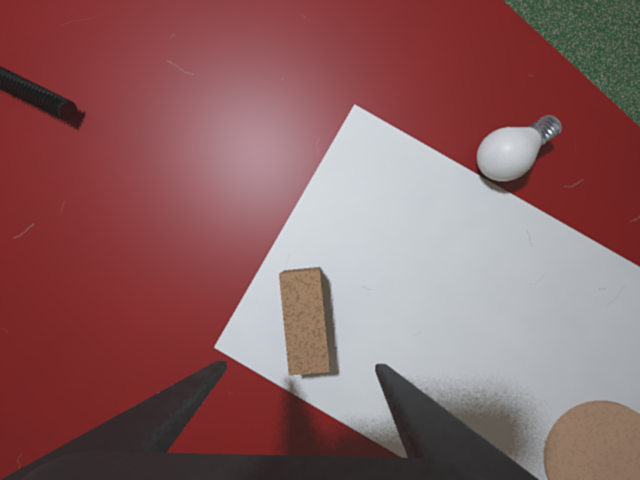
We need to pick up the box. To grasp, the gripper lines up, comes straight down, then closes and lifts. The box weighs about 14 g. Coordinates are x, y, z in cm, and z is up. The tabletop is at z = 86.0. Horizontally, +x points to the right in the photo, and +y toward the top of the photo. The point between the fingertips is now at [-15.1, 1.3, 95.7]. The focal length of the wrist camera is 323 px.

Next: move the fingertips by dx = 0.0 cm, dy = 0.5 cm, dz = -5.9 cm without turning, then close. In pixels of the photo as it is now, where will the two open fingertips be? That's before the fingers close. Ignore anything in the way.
[254, 323] and [361, 325]

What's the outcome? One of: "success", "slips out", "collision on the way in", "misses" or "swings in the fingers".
misses

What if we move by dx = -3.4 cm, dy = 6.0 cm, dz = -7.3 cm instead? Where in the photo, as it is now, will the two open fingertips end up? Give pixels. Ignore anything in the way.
[209, 240] and [309, 241]

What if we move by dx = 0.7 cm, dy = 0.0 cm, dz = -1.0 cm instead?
[246, 358] and [384, 360]

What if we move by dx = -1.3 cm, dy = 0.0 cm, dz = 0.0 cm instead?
[199, 365] and [347, 368]

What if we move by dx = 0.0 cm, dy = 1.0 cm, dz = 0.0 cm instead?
[227, 344] and [374, 347]

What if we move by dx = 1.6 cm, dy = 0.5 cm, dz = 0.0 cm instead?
[260, 354] and [409, 357]

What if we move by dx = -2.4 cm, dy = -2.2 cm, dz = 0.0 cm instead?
[176, 411] and [324, 414]

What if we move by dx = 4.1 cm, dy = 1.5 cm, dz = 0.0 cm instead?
[312, 333] and [461, 336]

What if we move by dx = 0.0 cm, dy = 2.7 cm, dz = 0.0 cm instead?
[227, 308] and [374, 310]
